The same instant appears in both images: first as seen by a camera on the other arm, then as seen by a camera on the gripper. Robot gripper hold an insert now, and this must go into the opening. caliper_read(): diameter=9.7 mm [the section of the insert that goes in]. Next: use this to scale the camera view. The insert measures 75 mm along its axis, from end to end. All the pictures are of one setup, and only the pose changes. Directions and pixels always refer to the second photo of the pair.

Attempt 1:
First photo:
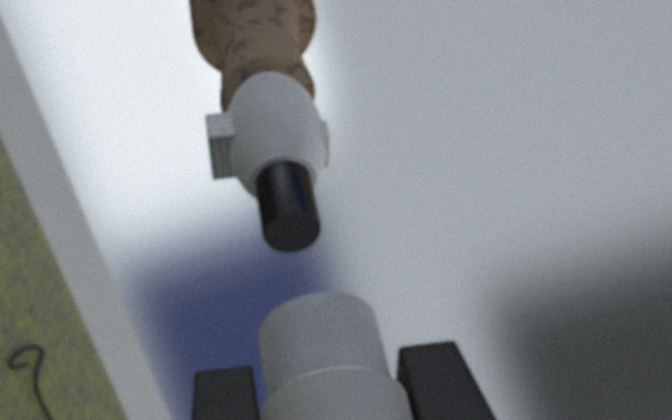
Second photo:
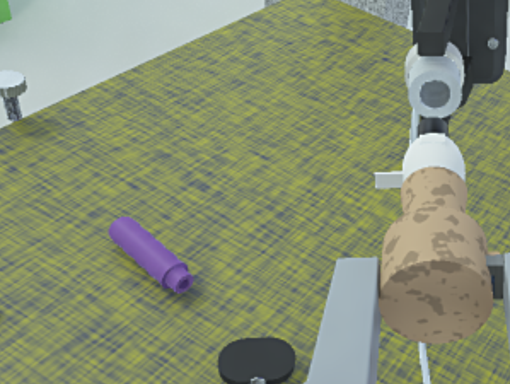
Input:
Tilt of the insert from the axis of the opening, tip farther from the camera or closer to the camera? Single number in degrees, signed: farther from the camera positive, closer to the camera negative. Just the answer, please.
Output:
0

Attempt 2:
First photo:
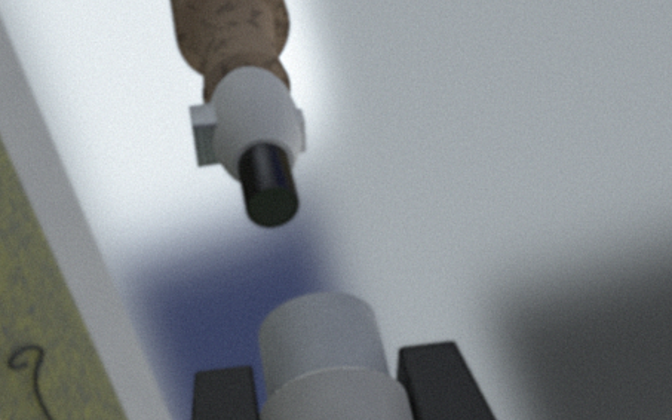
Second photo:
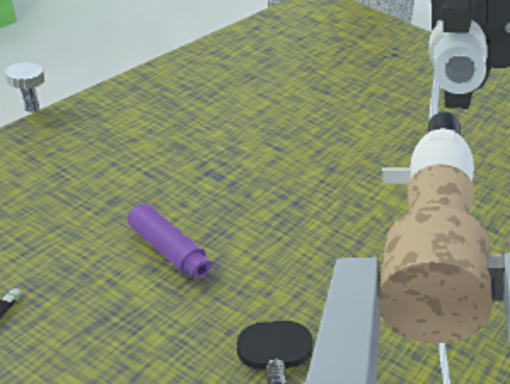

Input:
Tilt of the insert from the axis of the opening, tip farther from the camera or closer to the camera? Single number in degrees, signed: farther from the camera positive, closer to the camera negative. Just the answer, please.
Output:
-2

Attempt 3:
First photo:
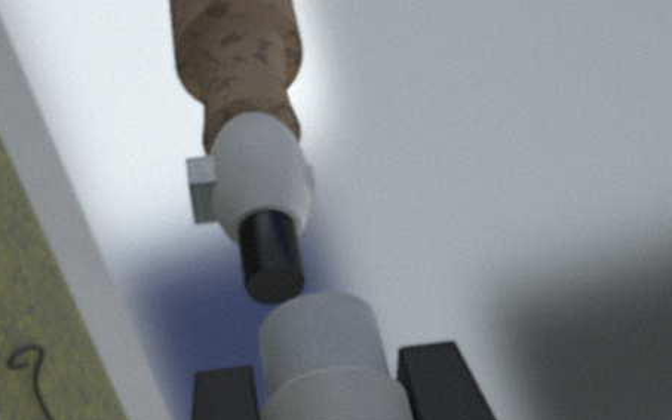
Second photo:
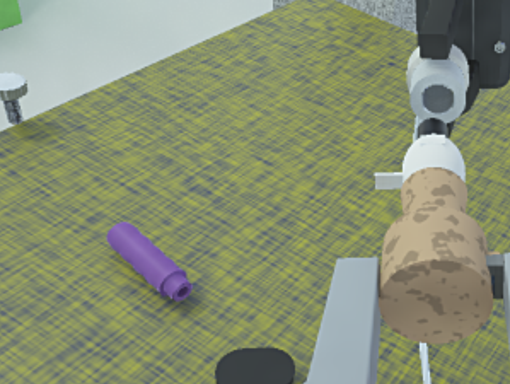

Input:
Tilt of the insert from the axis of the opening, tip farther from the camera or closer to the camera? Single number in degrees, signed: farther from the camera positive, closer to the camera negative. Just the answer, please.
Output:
0

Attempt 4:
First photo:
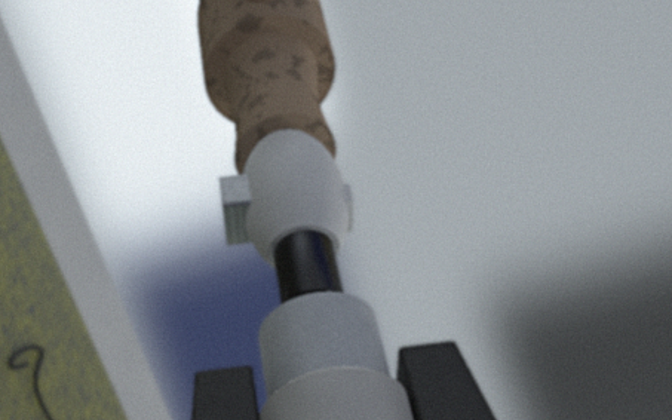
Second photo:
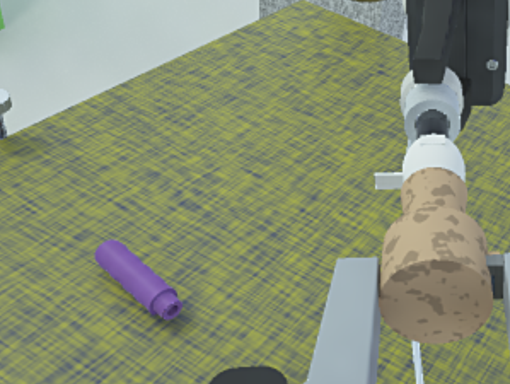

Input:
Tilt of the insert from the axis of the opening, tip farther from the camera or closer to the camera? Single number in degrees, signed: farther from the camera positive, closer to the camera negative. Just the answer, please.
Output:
0

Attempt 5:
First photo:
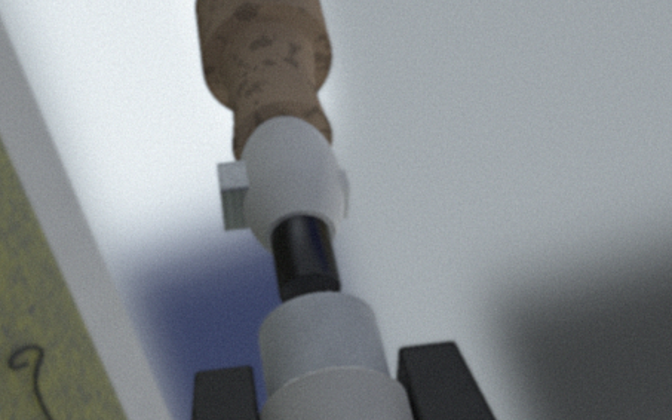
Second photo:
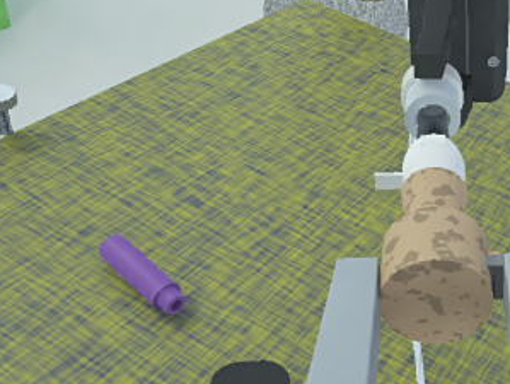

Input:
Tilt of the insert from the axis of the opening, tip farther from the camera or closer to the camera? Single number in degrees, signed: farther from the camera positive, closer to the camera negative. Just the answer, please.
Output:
0
